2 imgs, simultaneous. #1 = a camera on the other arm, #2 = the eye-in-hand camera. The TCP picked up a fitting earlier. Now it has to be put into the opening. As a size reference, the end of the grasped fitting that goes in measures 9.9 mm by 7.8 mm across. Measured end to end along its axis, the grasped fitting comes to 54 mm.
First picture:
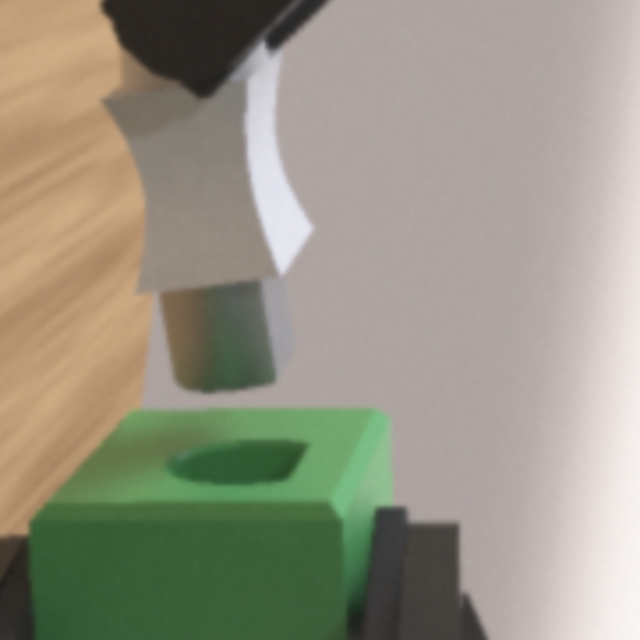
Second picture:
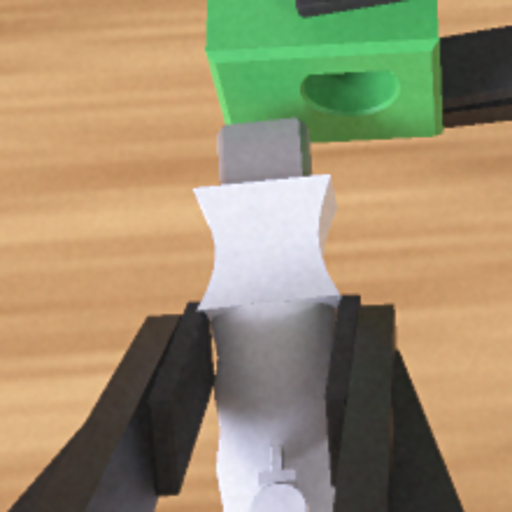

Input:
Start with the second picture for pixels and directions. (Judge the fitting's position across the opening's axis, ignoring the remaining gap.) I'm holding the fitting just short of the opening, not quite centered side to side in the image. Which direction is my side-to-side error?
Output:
Leftward.

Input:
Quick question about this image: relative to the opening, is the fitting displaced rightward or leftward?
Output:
It's displaced leftward.

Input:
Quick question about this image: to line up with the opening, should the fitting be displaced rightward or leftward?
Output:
It should be displaced rightward.

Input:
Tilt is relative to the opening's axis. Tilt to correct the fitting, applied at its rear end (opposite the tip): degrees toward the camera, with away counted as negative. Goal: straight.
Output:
7°

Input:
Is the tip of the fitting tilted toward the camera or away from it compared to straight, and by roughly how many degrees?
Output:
Toward the camera, 7°

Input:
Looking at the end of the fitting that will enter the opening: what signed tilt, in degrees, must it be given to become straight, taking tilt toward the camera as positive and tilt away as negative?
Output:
-7°

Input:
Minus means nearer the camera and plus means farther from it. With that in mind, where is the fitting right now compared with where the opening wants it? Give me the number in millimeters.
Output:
+2.7 mm

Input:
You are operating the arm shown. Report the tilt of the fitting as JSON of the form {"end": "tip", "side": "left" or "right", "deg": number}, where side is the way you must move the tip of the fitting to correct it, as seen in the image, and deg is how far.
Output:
{"end": "tip", "side": "right", "deg": 4}

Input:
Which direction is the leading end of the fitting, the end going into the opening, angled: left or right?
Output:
left
